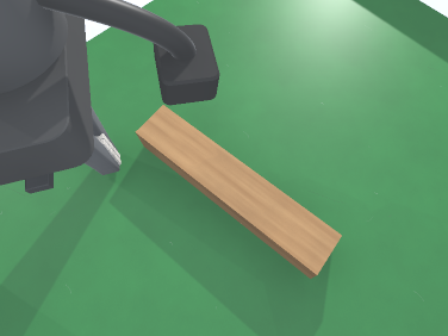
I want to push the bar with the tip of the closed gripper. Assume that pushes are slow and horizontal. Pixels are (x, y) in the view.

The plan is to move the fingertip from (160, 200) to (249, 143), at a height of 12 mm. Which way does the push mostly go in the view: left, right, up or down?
right

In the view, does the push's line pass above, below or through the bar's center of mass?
Above it

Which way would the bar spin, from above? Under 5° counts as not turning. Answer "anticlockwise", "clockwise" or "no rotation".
clockwise
